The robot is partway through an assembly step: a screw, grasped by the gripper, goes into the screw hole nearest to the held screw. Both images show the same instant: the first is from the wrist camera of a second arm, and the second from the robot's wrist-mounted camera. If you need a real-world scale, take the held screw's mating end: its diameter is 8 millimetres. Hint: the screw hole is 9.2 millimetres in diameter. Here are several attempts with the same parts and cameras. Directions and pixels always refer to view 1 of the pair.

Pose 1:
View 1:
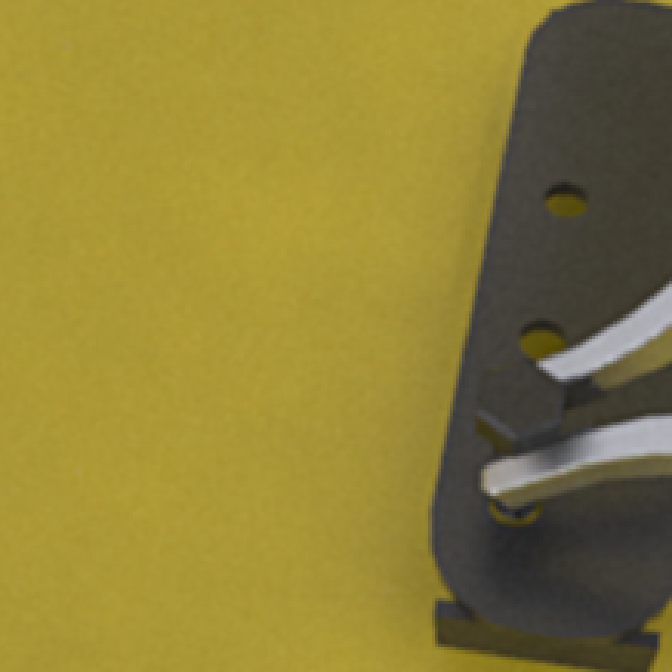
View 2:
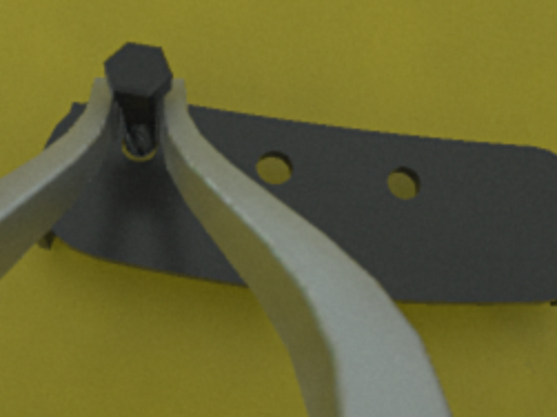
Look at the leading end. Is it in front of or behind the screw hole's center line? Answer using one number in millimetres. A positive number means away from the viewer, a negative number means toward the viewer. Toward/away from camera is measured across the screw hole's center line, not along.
0.2
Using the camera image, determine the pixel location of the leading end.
(515, 500)
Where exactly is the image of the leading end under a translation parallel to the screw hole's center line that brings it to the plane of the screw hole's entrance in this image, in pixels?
(515, 500)
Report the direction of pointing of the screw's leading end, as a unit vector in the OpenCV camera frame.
[-0.01, 0.48, 0.88]
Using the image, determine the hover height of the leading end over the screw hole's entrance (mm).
0.4 mm

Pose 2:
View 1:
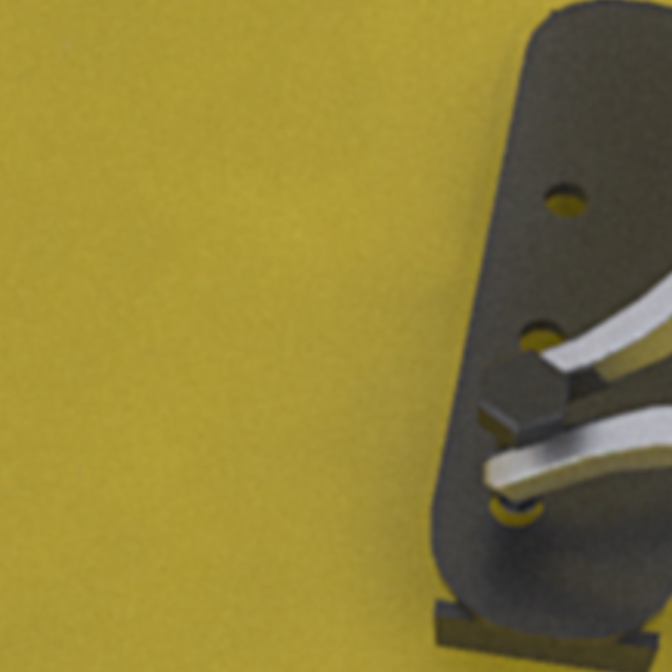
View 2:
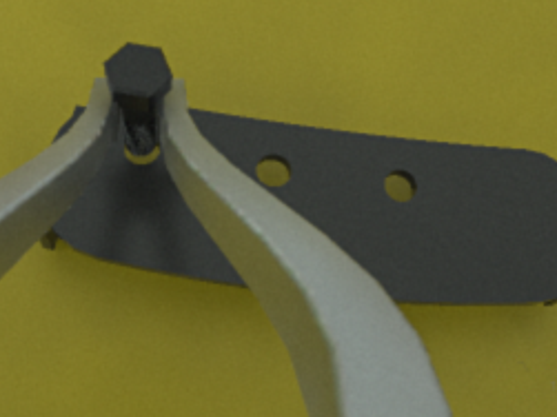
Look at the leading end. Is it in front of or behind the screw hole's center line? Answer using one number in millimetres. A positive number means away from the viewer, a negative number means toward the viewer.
-0.2
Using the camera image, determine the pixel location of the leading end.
(519, 493)
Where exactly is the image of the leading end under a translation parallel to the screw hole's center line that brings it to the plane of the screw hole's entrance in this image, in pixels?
(518, 502)
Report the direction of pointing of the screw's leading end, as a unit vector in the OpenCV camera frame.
[-0.01, 0.48, 0.88]
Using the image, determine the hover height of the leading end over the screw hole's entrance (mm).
3.5 mm
